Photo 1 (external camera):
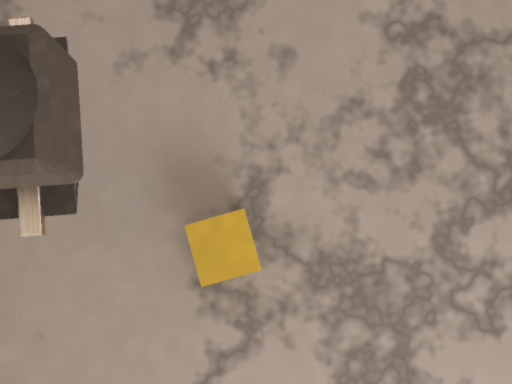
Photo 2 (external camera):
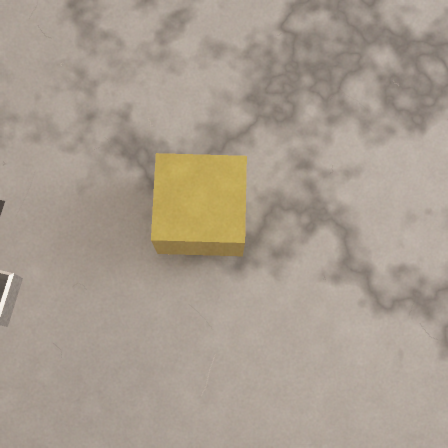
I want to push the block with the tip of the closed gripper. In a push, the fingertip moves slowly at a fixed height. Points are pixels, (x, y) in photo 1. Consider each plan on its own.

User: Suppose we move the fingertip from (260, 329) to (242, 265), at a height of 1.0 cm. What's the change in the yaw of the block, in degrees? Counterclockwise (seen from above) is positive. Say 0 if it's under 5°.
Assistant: 7

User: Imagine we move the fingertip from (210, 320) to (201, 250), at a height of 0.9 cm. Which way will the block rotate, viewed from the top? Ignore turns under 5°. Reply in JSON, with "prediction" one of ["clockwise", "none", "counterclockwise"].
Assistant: {"prediction": "clockwise"}

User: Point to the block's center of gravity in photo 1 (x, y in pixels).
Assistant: (223, 247)
